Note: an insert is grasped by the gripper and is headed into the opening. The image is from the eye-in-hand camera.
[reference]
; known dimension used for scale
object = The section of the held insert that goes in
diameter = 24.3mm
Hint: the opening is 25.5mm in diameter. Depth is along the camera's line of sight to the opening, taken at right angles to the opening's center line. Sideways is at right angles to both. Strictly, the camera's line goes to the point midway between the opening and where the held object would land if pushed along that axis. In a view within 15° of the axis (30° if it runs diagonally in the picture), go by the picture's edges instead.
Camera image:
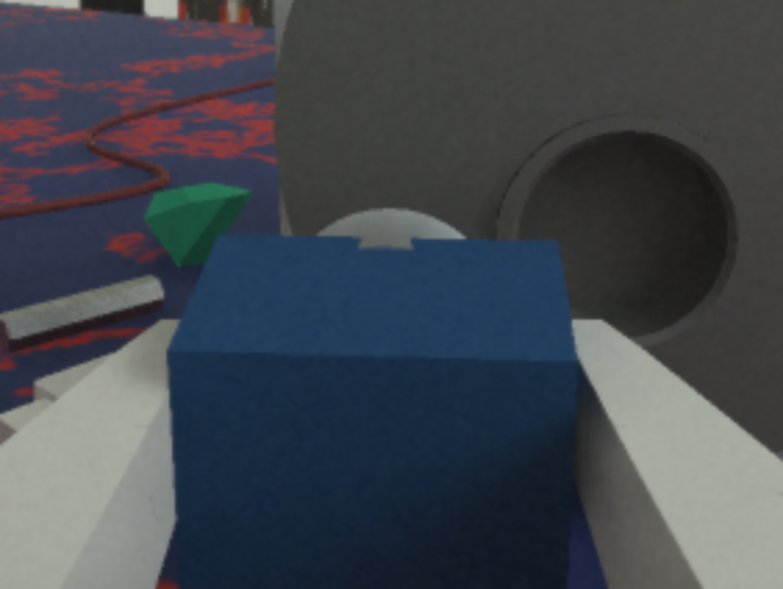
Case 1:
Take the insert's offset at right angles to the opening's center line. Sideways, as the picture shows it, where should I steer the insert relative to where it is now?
Further right

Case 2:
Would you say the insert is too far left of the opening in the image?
Yes

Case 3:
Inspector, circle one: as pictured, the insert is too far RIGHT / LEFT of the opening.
Left

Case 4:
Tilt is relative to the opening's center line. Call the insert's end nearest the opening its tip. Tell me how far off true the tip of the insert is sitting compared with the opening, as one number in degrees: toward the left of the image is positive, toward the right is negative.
-4°

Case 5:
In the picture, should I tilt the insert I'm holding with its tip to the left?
Yes

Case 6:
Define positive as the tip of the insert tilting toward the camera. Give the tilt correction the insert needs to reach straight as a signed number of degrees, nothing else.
-2
